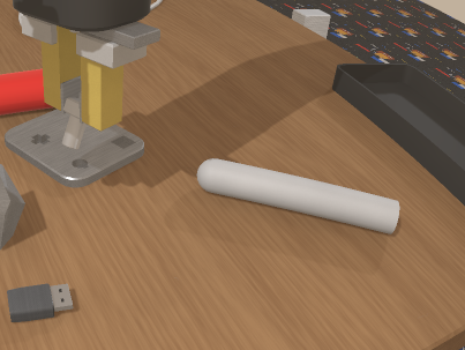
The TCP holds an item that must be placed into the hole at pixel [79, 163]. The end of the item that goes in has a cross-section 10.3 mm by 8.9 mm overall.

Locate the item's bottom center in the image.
(69, 145)
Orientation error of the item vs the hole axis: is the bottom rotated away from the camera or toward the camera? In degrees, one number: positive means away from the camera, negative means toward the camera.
-16
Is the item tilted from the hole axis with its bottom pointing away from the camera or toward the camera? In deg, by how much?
16° toward
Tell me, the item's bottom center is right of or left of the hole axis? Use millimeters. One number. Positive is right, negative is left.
-5.8
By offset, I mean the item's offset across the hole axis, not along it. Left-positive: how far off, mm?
5.8 mm
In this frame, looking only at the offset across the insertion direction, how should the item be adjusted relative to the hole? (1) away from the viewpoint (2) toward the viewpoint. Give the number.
1
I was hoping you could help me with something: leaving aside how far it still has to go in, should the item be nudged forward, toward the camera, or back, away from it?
back
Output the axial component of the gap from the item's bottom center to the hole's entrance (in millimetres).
33.7
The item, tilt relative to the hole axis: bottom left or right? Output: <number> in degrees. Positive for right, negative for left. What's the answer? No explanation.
-18
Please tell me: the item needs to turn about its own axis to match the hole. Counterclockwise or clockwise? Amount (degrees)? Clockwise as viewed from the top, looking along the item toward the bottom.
Unclear from this view: somewhere between 16° clockwise and 12° counterclockwise. A closer look or another angle would help.
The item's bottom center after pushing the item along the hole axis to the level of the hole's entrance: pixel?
(71, 195)
